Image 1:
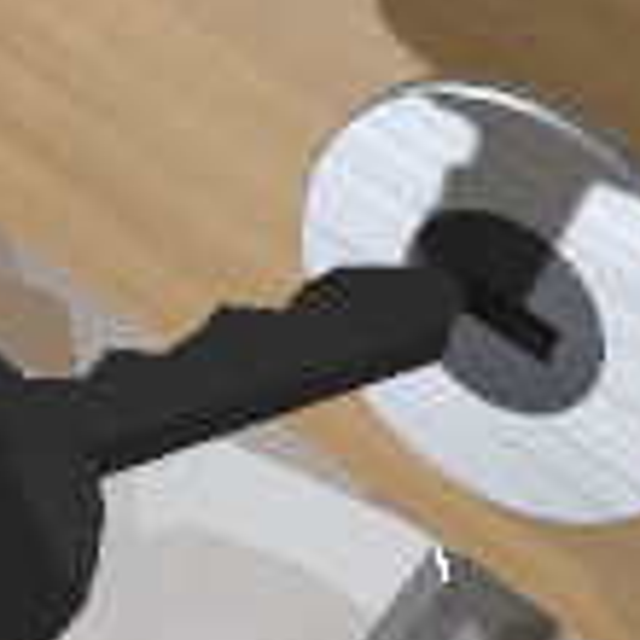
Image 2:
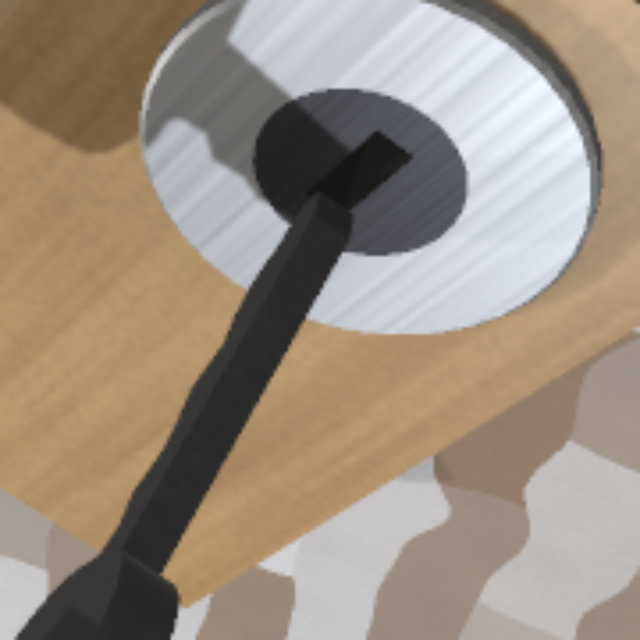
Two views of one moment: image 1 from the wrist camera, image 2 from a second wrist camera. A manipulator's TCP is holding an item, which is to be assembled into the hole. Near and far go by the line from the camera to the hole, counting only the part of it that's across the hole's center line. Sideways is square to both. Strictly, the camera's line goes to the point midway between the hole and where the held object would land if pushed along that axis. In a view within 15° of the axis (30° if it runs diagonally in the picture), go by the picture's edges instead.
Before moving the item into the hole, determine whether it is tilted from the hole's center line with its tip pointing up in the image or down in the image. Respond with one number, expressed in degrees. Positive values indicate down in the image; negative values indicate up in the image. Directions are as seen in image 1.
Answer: 17

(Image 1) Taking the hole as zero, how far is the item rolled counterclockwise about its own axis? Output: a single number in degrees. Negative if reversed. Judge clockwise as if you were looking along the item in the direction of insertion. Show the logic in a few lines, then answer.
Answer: Across its tip, its midline runs from [436, 281] to [460, 302]
Matched to the hole, that would run from [437, 280] to [460, 304]
So it's rolled about 6° counterclockwise
Answer: 6

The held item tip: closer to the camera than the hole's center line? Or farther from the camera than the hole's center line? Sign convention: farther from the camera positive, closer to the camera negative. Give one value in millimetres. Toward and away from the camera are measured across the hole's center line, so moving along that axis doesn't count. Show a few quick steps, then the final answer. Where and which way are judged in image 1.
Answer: Image 1: tip at [448, 291], hole at [500, 313]
Image 2: tip at [329, 209], hole at [358, 175]
Let g be the gap along the axis, d the offset away from image 1's camera, and s the offset downward in image 1
s ≈ -2.7 mm
In image 1 it looks 1.3 mm out along the axis: 0.72 g + 0.7 d + 0.01 s = 1.3
In image 2 it looks -1.0 mm across the axis (right is positive): 0.7 d + 0.72 s = -1.0
Solving: g = 0.5 mm, d = 1.3 mm
Answer: 1.3

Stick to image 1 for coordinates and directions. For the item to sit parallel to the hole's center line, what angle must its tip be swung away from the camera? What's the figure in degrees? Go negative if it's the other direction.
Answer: 4

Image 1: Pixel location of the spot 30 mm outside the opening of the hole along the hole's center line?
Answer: [159, 600]

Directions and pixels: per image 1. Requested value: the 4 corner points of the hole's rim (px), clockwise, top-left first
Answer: [453, 260], [561, 330], [548, 366], [441, 296]

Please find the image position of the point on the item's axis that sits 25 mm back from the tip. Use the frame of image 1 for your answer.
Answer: [76, 415]

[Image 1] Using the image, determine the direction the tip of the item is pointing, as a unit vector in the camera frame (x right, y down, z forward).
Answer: [0.87, -0.24, 0.44]

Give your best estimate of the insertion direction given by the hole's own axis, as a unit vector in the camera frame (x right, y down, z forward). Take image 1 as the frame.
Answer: [0.69, -0.44, 0.57]

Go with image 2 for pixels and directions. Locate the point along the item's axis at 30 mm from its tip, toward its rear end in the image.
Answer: [94, 620]

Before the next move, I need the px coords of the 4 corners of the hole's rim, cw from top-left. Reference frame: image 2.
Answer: [304, 192], [377, 129], [415, 156], [340, 218]

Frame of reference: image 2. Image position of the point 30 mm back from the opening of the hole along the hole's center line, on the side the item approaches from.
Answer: [221, 563]

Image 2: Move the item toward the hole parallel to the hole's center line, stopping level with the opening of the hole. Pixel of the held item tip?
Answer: [331, 203]

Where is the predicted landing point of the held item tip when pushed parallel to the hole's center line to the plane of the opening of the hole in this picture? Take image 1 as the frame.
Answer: [454, 287]

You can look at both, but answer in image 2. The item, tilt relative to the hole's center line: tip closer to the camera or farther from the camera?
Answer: closer

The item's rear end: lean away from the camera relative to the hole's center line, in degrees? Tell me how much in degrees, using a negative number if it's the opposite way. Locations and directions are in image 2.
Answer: 15
